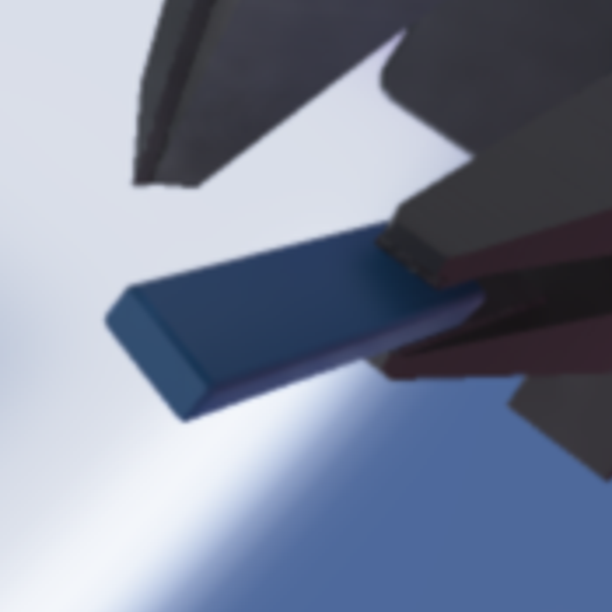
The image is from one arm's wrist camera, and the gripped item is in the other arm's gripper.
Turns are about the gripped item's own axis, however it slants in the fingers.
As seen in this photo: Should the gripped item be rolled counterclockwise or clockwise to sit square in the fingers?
Counterclockwise
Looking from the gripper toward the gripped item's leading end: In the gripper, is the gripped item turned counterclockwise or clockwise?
Counterclockwise
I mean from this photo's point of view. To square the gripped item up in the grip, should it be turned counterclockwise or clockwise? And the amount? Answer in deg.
Counterclockwise, 12 degrees
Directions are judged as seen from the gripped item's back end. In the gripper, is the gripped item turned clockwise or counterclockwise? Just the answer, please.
Counterclockwise
